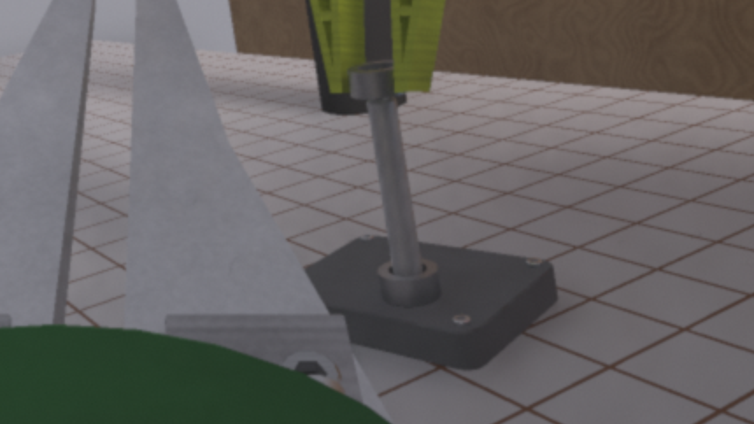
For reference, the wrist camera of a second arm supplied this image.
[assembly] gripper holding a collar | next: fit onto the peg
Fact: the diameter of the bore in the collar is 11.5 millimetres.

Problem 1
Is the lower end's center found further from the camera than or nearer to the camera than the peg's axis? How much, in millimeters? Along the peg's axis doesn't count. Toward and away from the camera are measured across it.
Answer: Can't tell exactly from this view: probably between 6.0 mm nearer and 5.0 mm further. I'd look again from closer, or from another side.

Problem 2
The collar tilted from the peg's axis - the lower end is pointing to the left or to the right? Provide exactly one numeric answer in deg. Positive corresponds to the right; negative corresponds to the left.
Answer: 0

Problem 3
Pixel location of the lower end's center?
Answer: (380, 92)

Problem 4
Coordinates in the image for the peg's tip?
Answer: (380, 97)

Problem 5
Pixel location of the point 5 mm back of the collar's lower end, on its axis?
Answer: (378, 76)

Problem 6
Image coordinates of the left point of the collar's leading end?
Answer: (351, 96)

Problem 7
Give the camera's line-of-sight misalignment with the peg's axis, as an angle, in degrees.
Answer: 78°

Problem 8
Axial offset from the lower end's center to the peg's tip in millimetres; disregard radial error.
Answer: 1.3 mm

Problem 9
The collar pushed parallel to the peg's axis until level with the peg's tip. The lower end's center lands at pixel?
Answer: (381, 97)

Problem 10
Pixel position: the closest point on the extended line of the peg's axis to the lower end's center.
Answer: (380, 93)
